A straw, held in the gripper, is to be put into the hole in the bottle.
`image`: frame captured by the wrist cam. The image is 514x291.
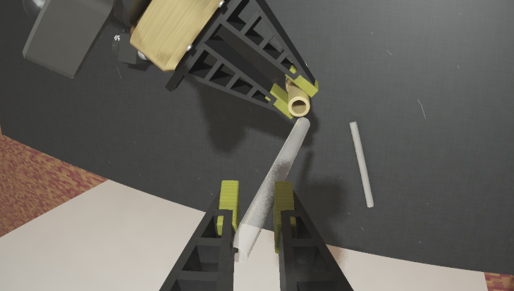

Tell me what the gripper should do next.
Swing the straw's rear end 14° right, pivoting on its tip. Move the straw 2.0 mm left and 6.0 mm to the near side. Then push it straight in.
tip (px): x=303, y=123
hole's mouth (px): x=298, y=107
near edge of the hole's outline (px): x=298, y=100
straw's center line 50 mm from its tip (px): x=279, y=171
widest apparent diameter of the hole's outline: 15 px
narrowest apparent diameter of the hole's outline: 14 px
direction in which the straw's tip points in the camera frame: [0.27, -0.44, 0.86]
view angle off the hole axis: 24°
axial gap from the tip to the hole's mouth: 10.3 mm
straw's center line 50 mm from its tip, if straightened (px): x=306, y=174
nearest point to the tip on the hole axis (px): x=299, y=114
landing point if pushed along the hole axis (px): x=302, y=116
